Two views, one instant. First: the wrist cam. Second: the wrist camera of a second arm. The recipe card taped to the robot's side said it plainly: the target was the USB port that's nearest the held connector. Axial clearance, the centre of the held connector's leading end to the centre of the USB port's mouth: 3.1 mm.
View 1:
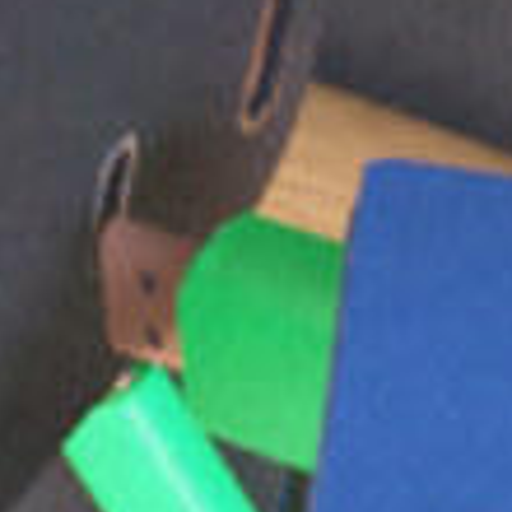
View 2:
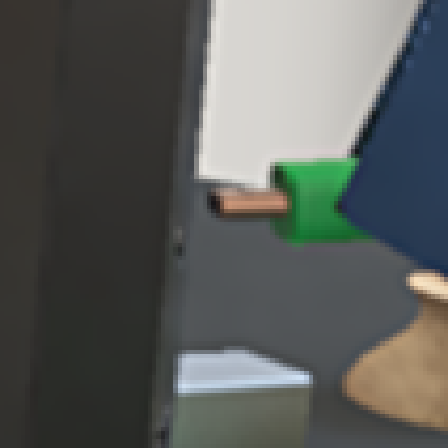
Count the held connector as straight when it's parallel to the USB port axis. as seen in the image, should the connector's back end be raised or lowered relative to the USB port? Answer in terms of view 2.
it should be lowered.
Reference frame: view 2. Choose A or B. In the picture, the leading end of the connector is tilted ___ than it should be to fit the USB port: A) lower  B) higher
A
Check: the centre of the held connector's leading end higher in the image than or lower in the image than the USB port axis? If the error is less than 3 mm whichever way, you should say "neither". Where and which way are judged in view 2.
higher
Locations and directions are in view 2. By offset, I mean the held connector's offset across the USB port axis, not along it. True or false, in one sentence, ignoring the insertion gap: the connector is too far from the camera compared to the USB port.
False, it is not too far from the camera.
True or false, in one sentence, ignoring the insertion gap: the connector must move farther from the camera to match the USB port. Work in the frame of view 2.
True, it must move farther from the camera.
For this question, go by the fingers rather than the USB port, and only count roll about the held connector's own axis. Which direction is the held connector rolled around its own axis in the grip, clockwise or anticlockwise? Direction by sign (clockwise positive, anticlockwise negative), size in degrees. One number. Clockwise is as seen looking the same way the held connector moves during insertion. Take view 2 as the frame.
-1
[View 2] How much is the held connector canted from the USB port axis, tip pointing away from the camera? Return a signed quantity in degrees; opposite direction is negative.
-13
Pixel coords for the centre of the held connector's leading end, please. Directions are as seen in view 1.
(114, 281)
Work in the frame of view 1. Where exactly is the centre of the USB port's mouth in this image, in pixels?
(110, 208)
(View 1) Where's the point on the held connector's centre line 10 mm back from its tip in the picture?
(269, 336)
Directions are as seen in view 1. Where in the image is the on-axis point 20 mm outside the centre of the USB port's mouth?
(430, 360)
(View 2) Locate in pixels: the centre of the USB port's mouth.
(179, 249)
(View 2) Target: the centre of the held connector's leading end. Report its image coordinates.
(214, 204)
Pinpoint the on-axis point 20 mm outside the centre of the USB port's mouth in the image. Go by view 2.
(370, 269)
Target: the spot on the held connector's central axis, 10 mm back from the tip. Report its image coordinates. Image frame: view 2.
(307, 201)
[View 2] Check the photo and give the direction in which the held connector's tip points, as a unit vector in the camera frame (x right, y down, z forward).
[-0.96, 0.05, -0.28]
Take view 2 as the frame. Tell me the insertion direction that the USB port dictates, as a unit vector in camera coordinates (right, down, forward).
[-0.99, -0.10, -0.06]
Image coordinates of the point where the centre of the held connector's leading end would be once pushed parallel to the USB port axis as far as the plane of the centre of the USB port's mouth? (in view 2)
(184, 201)
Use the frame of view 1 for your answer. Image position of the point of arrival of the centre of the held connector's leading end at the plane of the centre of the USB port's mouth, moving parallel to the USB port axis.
(65, 257)
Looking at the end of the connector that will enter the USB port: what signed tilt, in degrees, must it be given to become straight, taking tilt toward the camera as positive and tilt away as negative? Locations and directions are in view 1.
15°
